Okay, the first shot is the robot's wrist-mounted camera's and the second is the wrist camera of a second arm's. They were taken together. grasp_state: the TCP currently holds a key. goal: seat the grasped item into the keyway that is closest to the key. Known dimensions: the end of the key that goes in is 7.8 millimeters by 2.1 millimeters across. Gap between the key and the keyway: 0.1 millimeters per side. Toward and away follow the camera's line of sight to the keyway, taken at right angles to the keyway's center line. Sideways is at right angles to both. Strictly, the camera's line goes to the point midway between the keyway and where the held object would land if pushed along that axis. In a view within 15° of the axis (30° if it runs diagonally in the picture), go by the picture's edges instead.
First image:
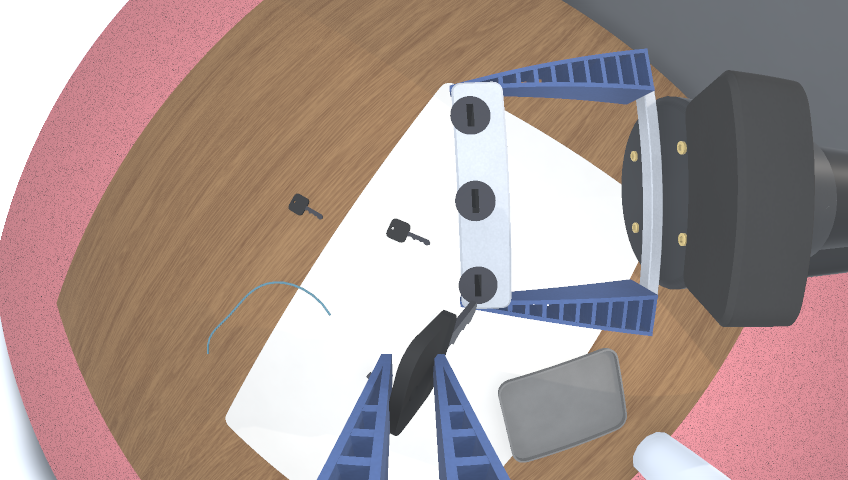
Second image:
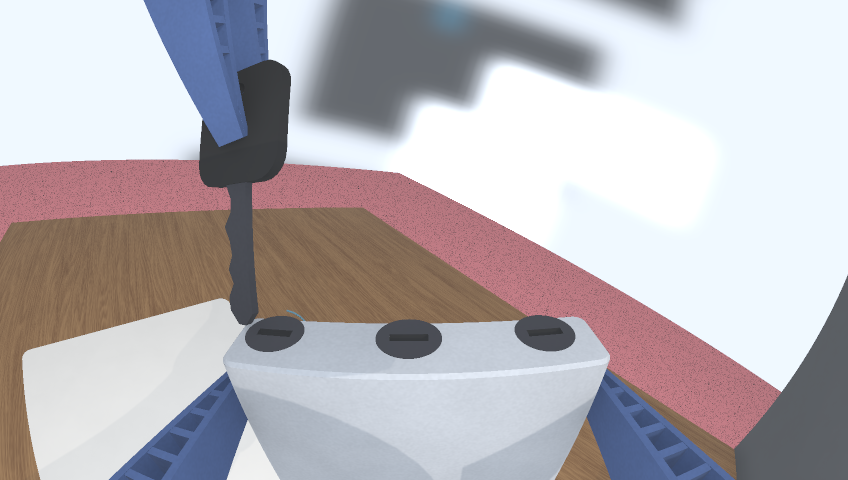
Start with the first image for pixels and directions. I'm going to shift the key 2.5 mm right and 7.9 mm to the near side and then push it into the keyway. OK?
No. Swing the key's tail end 17° right, pivoting on its tip. Turn it 18° counterclockwise, as seen from its tail end. Then make that move, and push it straight in.

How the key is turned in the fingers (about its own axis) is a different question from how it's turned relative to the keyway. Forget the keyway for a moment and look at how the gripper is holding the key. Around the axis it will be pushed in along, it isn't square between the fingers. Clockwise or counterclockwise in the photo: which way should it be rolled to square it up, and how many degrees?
counterclockwise, 13 degrees

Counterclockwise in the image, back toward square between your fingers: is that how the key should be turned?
Yes
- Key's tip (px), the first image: x=473, y=307
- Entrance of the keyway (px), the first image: x=478, y=285
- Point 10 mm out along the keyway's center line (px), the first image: x=479, y=294
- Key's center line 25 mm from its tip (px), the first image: x=450, y=337
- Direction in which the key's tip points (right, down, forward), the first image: [0.40, -0.17, 0.90]
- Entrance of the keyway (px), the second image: x=274, y=332
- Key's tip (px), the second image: x=245, y=323
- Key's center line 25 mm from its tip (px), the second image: x=237, y=213
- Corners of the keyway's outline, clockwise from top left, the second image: x=260, y=328, x=292, y=330, x=289, y=337, x=256, y=334
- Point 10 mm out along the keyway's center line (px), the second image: x=265, y=292
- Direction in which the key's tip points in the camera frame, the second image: [0.02, 1.00, 0.05]
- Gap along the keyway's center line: 0.6 mm
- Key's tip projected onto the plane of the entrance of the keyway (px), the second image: x=246, y=325
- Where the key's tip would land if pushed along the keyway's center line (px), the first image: x=473, y=307

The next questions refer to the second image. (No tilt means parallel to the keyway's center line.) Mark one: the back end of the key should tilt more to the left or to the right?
left

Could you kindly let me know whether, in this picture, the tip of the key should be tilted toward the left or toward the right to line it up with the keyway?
The tip should be tilted toward the right.

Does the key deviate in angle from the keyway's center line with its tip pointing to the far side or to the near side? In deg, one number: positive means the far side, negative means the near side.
-15

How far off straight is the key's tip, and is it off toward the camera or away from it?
15°, toward the camera
